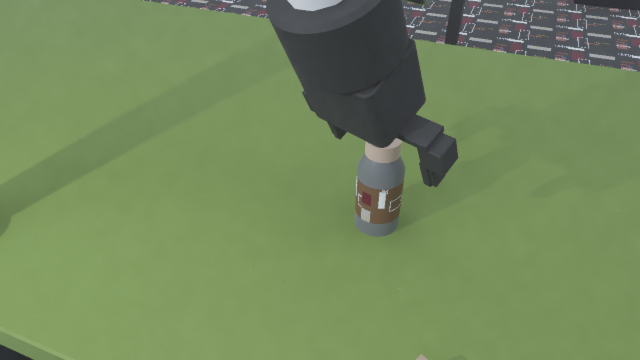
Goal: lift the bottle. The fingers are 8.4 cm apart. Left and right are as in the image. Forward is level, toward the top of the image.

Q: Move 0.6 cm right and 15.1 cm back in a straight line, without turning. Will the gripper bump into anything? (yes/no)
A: no
